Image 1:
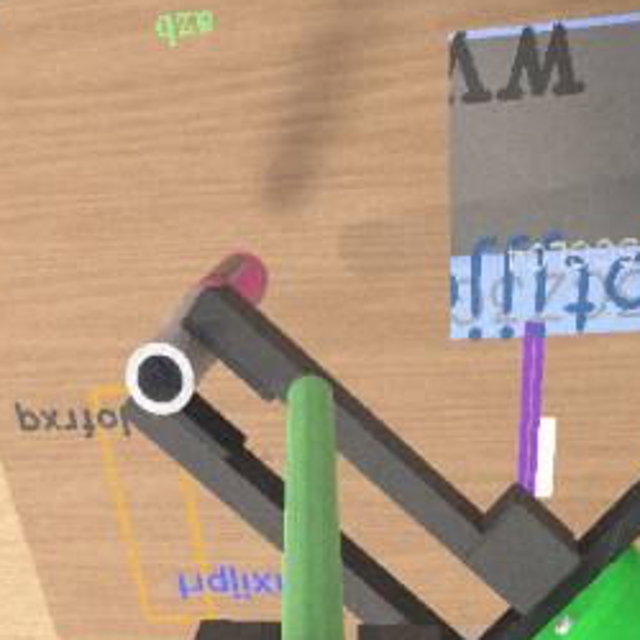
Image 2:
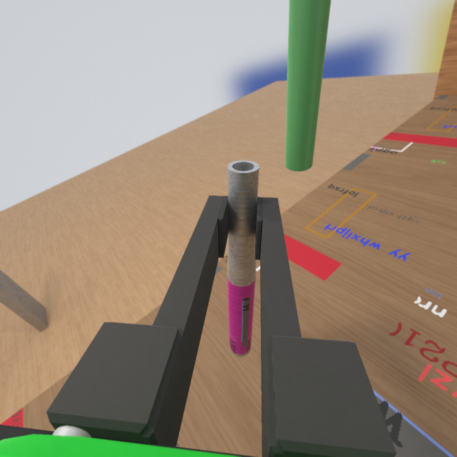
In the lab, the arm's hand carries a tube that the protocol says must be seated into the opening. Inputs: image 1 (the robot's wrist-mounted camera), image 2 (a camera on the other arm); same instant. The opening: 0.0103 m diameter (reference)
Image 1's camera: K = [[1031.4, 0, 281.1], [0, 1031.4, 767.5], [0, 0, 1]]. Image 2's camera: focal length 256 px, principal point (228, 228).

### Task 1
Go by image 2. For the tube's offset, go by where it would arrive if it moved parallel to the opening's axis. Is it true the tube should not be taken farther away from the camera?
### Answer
No
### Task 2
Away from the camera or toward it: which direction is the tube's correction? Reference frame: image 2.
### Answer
Away from the camera.
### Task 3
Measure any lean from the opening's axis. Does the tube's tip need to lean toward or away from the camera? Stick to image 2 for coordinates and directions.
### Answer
It needs to lean toward the camera.
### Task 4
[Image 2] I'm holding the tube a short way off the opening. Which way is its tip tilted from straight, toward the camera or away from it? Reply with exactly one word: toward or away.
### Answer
away
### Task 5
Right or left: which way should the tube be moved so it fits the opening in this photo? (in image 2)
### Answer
left
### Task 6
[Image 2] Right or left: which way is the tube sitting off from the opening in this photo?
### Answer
right
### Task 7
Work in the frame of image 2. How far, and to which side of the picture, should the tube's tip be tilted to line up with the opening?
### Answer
5.3° to the left
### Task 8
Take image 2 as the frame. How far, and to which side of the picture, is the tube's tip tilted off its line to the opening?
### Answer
5.3° to the right
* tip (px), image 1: (310, 397)
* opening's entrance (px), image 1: (159, 379)
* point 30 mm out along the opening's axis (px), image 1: (131, 412)
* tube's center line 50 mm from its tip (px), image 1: (311, 520)
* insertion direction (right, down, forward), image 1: [0.08, -0.53, 0.84]
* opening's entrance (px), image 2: (243, 166)
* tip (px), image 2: (298, 163)
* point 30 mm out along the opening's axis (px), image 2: (244, 94)
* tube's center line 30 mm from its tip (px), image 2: (305, 63)
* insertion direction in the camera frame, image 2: [0.02, 0.80, 0.60]
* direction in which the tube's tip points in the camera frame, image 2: [0.13, 0.69, 0.71]
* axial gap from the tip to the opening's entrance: 12.8 mm
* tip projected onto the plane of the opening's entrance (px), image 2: (293, 196)
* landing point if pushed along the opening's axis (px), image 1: (313, 384)
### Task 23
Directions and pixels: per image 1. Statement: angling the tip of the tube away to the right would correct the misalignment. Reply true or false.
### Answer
true
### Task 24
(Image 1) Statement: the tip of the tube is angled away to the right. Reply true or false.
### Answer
false
